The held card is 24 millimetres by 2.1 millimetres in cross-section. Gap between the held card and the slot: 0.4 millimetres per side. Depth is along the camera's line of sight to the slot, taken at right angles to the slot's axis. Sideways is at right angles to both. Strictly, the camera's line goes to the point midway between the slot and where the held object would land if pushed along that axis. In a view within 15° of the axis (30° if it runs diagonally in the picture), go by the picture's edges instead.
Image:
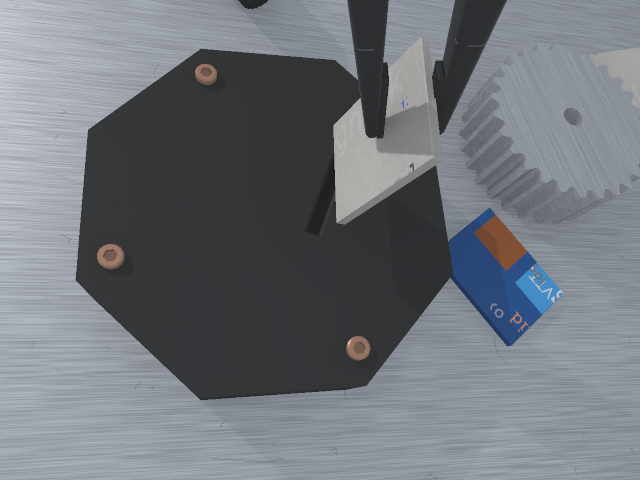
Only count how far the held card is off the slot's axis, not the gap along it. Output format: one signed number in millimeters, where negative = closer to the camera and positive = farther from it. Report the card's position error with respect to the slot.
-1.0
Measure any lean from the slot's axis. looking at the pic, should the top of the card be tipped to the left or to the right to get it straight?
left
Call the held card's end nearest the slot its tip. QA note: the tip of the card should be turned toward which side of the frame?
Right
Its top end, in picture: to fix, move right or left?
left
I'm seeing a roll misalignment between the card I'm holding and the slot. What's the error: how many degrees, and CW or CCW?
19° CCW
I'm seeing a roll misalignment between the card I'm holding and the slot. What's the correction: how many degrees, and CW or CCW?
19° CW
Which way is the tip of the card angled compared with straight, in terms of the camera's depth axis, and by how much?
Toward the camera, 8°
